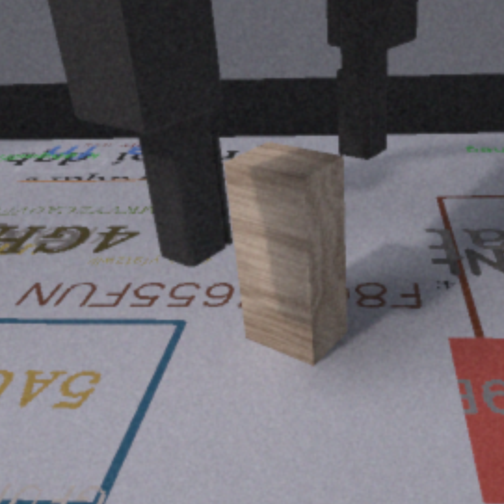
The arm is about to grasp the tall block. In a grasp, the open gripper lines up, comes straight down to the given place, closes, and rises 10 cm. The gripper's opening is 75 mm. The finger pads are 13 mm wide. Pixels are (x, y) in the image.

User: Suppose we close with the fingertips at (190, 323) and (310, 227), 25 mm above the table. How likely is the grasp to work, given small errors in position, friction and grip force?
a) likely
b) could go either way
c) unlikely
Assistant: a
